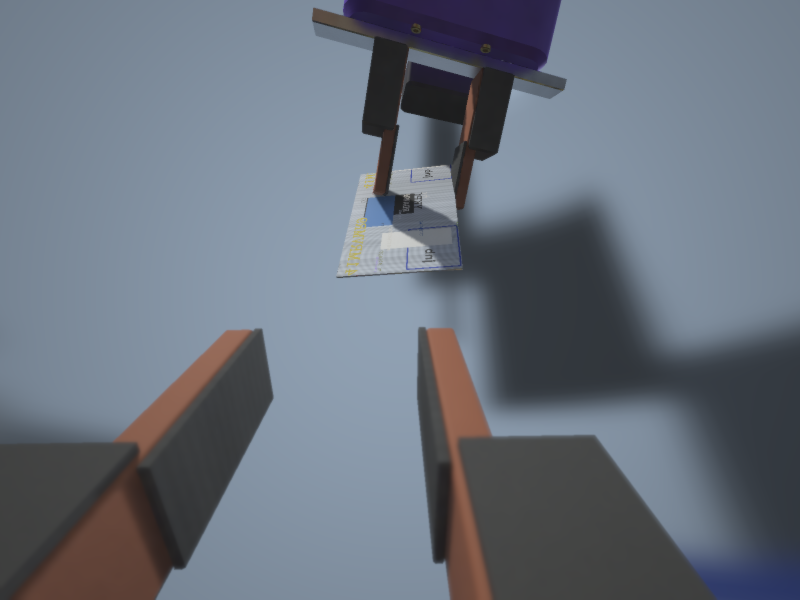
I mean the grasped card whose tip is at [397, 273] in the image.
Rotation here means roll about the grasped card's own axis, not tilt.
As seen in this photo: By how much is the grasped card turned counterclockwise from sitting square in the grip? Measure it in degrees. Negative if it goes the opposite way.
21

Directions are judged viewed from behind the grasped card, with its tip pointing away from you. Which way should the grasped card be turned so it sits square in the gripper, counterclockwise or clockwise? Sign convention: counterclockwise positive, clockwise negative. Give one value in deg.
21

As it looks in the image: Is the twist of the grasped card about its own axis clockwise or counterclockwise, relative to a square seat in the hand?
Counterclockwise

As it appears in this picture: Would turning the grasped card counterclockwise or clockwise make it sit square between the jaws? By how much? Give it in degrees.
Clockwise, 21 degrees
